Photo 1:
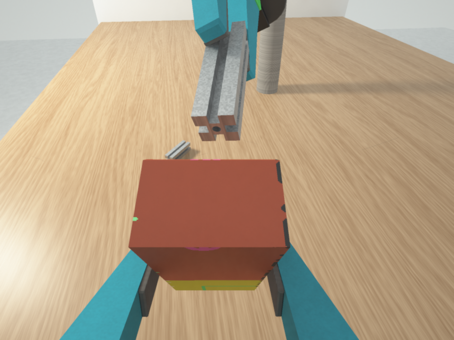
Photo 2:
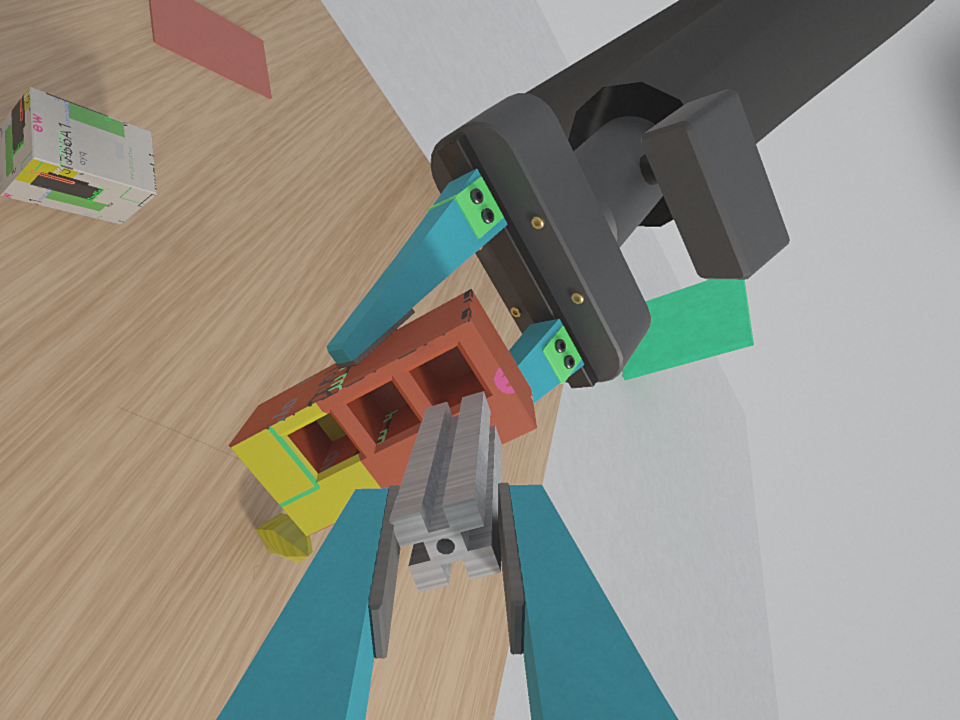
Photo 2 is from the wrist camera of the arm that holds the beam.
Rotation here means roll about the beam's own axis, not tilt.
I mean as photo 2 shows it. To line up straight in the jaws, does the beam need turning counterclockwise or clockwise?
clockwise
